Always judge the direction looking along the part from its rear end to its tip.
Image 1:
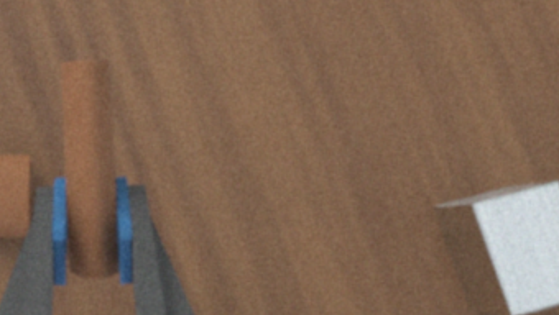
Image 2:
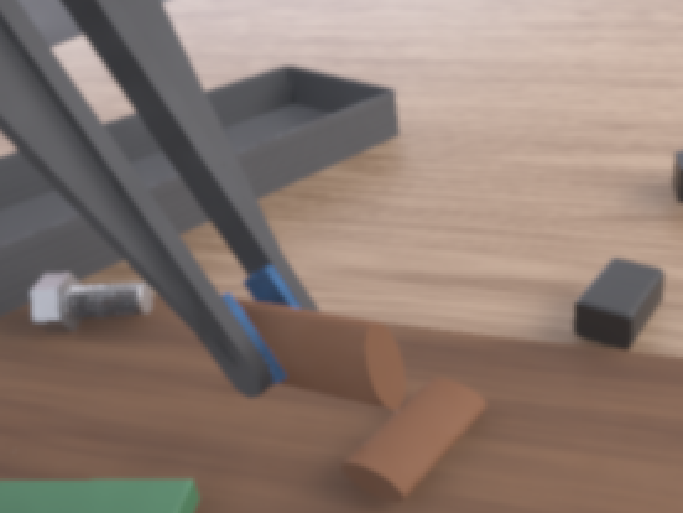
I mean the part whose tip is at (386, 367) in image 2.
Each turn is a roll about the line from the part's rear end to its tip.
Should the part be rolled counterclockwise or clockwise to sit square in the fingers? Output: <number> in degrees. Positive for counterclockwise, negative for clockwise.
5

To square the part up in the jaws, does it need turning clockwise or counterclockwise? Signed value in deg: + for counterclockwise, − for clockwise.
5
